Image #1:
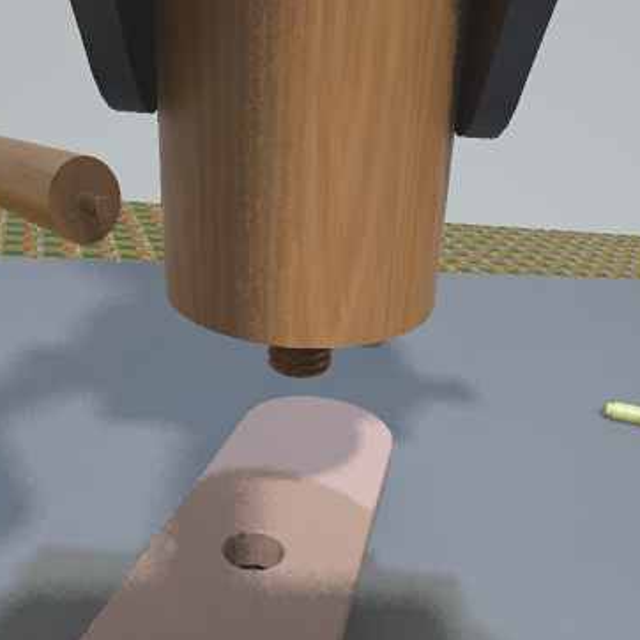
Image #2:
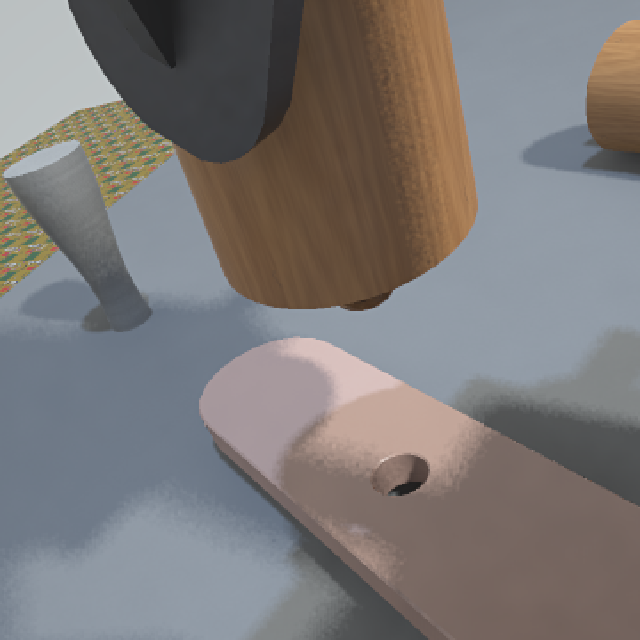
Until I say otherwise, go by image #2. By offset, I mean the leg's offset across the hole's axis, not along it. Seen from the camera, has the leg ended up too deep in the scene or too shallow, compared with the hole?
Too deep
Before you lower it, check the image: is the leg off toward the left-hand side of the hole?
No
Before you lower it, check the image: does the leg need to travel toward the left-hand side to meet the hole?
Yes
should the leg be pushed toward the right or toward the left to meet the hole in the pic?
toward the left
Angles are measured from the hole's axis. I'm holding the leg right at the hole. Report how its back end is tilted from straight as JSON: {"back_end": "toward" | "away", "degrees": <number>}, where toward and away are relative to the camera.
{"back_end": "toward", "degrees": 6}
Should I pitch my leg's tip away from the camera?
No.
